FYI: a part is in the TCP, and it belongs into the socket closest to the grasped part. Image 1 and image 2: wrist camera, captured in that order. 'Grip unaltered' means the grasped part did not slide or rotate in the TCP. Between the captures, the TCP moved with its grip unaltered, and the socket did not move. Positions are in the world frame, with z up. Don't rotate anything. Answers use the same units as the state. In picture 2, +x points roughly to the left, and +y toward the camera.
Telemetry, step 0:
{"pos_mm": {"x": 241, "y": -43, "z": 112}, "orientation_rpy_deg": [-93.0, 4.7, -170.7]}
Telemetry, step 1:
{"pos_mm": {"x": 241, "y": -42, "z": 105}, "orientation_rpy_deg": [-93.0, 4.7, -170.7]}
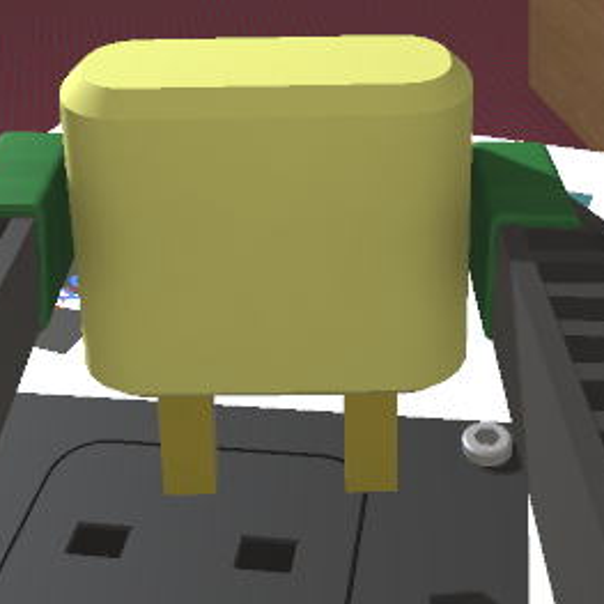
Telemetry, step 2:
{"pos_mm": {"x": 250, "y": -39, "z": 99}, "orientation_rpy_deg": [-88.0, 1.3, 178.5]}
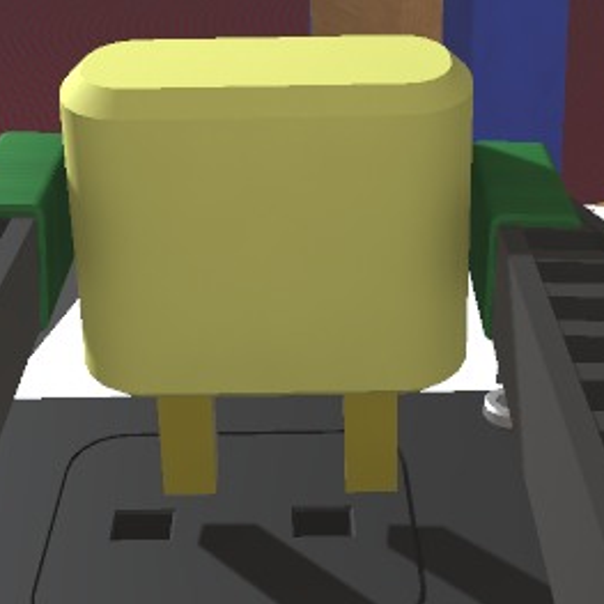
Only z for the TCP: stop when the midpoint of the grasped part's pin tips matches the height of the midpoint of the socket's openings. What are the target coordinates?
{"x": 250, "y": -39, "z": 95}
